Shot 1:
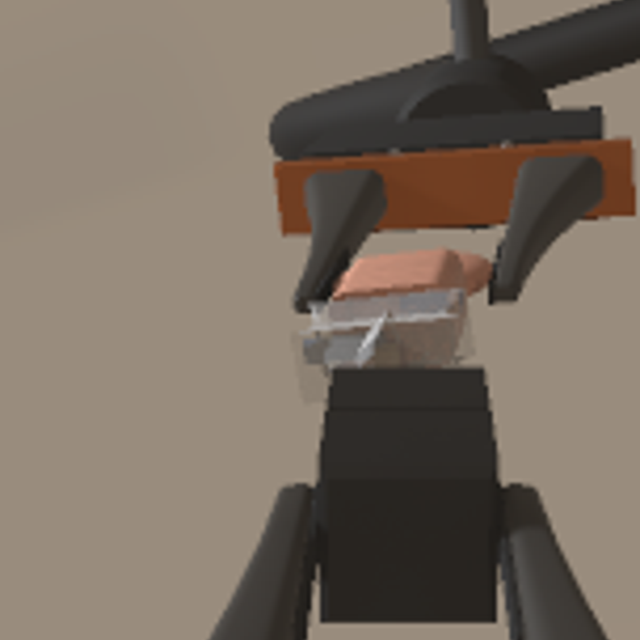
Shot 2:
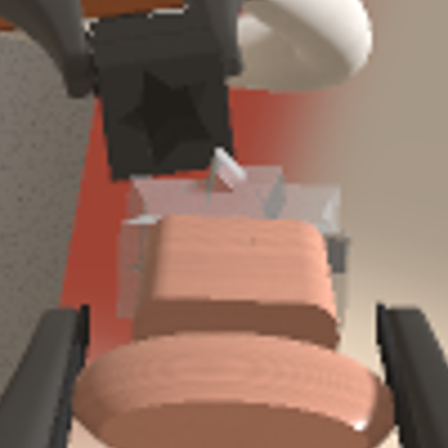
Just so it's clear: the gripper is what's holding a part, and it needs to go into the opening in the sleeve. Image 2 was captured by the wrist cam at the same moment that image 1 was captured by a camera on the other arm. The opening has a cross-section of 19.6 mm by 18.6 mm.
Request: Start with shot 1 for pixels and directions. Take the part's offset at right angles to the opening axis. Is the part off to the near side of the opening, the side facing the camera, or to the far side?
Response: far
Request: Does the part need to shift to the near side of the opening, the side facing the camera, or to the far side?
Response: near
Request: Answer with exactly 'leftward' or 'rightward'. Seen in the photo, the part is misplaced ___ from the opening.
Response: leftward
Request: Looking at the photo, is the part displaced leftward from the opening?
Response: Yes
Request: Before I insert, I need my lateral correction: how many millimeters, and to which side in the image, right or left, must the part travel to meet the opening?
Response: 8 mm, right
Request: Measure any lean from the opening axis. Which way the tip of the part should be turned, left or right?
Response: It should be turned to the right.
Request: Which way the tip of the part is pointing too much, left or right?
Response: It points too much to the left.
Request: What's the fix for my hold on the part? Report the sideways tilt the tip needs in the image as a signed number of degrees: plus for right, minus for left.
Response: 7.8°
